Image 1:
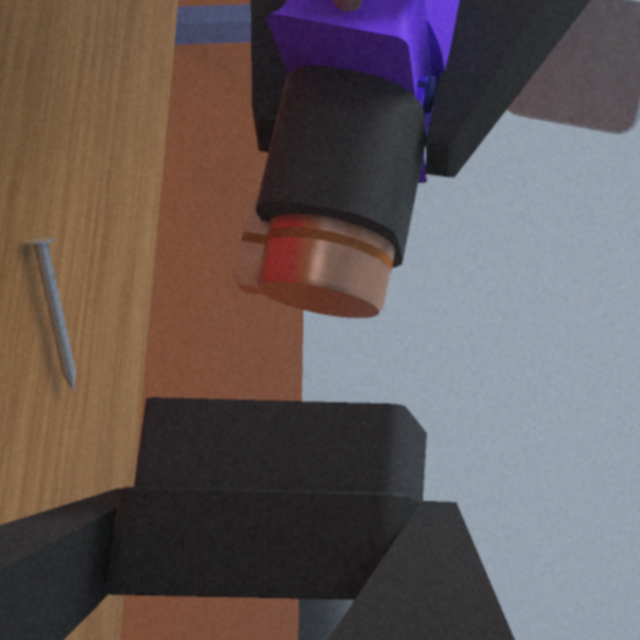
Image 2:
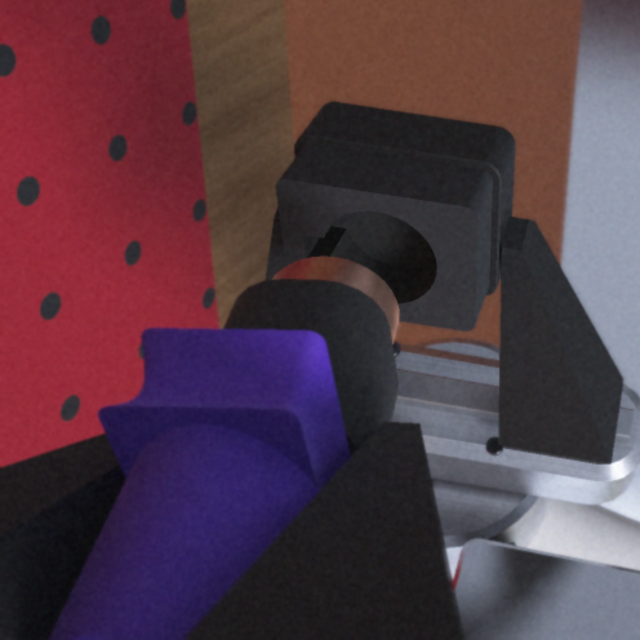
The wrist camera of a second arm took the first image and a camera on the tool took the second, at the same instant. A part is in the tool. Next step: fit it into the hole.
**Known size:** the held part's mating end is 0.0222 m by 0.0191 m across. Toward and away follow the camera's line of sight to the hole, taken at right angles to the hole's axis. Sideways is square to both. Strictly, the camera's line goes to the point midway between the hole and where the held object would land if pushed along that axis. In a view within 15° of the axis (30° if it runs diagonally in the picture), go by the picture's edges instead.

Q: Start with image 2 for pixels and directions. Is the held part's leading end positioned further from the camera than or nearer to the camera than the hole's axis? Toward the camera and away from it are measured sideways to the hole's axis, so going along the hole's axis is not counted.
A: Nearer
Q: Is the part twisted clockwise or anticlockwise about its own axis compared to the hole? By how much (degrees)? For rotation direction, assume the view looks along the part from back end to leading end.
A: 4 degrees anticlockwise
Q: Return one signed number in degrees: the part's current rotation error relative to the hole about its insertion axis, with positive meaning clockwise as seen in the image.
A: -4
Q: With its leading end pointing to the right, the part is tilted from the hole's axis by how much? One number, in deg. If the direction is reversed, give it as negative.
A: -7
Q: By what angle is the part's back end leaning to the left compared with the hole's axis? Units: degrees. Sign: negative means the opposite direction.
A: -7
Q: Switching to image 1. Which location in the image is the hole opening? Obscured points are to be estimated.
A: (300, 417)
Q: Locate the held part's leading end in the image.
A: (319, 301)
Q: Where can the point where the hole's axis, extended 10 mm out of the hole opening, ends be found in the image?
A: (306, 349)
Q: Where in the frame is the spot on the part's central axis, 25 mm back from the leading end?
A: (351, 151)
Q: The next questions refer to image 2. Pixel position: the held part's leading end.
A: (334, 304)
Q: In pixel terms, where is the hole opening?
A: (379, 259)
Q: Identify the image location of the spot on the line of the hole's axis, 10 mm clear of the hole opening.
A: (360, 297)
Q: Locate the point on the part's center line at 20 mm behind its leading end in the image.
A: (300, 407)
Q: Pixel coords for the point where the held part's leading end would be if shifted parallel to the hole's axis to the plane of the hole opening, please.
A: (375, 229)
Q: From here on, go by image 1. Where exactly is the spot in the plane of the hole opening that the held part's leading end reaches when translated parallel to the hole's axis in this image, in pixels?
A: (308, 424)
